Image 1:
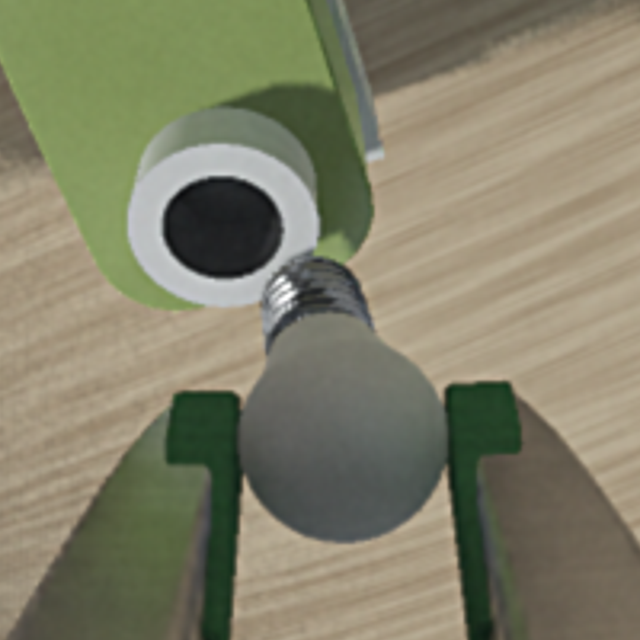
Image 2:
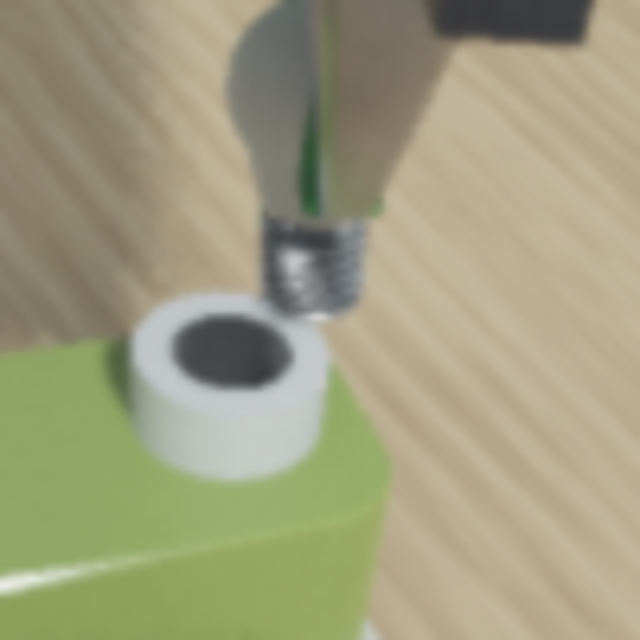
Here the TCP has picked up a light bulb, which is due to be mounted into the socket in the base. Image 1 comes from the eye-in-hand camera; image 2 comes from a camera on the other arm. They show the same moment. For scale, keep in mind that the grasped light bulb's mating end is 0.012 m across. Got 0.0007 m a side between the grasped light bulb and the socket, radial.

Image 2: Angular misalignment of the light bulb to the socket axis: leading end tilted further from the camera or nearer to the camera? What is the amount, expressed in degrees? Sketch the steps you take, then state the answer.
If it were straight, the light bulb would be seen about 54° from end-on
It's seen about 59° from end-on
Its tail end leans 59 - 54 = 5° further from the camera, so its leading end points nearer to the camera
Final answer: 5° nearer
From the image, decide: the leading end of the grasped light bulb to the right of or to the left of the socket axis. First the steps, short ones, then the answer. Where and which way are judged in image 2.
Leading end at (310, 296), socket at (231, 351)
Gap along the axis ≈ 0.7 mm
Pushed straight in, it lands at (309, 301)
Its miss has a component of 71.9 px to the right
Scale that way ≈ 9.21 px/mm
Offset = 71.9 / 9.21 = 7.8 mm
Final answer: Right
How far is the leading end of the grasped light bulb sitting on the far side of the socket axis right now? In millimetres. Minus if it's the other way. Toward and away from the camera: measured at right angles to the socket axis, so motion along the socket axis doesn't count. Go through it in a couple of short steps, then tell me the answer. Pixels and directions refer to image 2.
Image 2: leading end at (310, 296), socket at (231, 351)
Image 1: leading end at (310, 299), socket at (222, 229)
Let g be the gap along the axis, d the offset away from image 2's camera, and s the offset to the right in image 2
s ≈ 7.8 mm
In image 2 it looks 7.0 mm out along the axis: 0.79 g + 0.62 d - 0.02 s = 7.0
In image 1 it looks 10.6 mm across the axis (right is positive): 1.0 d = 10.6
Solving: g = 0.7 mm, d = 10.6 mm
Final answer: 10.6
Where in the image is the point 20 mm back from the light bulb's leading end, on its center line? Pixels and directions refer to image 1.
(336, 409)
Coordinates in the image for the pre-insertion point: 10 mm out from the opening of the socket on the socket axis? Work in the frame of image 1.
(217, 282)
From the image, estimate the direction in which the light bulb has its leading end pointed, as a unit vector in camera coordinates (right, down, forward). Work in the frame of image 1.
[-0.13, -0.39, 0.91]
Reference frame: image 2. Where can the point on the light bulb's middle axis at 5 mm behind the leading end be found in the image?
(312, 256)
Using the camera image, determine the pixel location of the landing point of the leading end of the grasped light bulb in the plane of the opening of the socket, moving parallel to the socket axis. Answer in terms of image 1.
(310, 295)
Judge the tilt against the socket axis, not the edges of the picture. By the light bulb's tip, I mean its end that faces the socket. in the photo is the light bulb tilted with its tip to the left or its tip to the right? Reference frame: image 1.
left
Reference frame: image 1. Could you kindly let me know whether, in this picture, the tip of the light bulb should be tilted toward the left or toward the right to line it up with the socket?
The tip should be tilted toward the right.
